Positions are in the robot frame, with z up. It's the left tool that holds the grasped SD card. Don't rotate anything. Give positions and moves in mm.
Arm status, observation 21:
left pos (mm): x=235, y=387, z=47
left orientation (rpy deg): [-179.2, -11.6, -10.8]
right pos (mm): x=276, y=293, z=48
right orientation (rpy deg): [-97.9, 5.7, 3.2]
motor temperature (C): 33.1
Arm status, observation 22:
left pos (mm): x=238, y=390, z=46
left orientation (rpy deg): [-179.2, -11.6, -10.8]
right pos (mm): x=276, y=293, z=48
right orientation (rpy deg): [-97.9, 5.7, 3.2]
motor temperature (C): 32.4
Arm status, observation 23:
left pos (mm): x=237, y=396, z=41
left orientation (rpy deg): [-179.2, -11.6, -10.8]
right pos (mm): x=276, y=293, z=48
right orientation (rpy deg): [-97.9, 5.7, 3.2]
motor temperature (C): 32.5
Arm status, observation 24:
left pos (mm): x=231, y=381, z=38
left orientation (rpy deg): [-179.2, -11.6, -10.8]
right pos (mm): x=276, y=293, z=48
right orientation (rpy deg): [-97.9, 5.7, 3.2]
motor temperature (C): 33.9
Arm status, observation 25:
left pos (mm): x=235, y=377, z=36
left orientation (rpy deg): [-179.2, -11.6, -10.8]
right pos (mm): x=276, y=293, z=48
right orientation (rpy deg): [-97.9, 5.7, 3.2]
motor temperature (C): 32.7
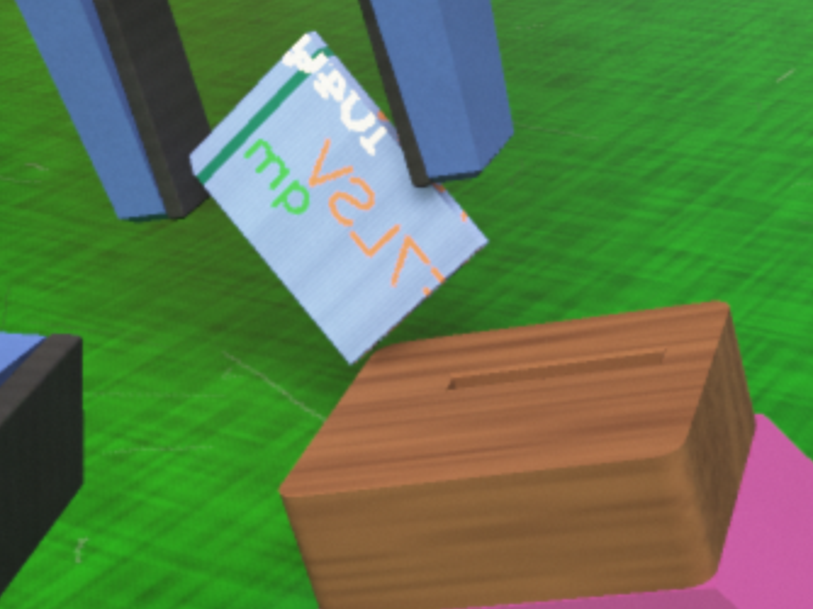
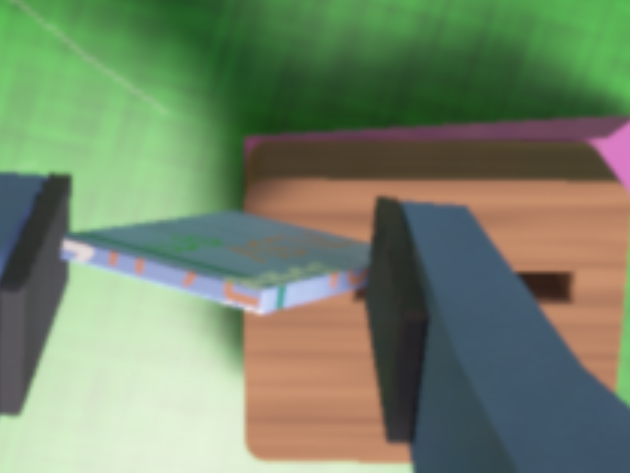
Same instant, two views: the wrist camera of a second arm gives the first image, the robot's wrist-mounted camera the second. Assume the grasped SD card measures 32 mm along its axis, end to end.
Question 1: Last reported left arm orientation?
[-179.2, -11.6, -10.8]
